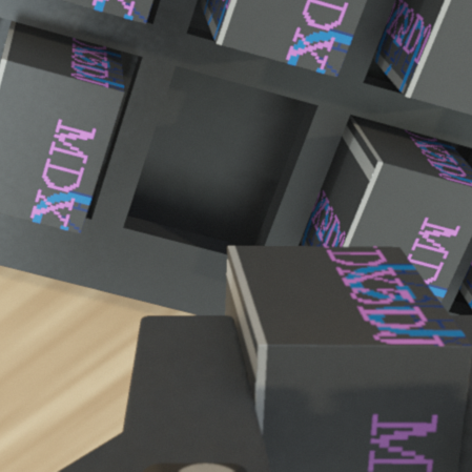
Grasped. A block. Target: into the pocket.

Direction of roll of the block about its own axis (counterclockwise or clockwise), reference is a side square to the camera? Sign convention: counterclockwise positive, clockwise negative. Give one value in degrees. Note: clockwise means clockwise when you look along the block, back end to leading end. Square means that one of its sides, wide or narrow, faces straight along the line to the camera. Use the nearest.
-23
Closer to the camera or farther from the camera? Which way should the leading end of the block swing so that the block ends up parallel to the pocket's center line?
closer
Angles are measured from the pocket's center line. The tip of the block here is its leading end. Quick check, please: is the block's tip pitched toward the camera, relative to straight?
No
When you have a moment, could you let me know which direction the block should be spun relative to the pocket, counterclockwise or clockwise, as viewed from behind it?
Clockwise
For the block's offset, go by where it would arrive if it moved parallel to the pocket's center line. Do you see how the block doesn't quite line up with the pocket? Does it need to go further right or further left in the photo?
It needs to go further left.
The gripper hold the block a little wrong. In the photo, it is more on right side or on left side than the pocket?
Right side
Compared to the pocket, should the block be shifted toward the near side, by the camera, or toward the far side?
Toward the far side, 1.3 mm.
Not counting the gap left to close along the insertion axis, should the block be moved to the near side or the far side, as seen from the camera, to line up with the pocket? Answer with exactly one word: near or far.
far
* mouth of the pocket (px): [218, 168]
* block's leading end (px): [307, 346]
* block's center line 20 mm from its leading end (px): [353, 462]
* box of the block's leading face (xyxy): [219, 245, 399, 442]
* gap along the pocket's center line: 49.8 mm
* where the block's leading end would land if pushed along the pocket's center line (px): [238, 152]
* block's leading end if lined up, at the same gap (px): [277, 367]
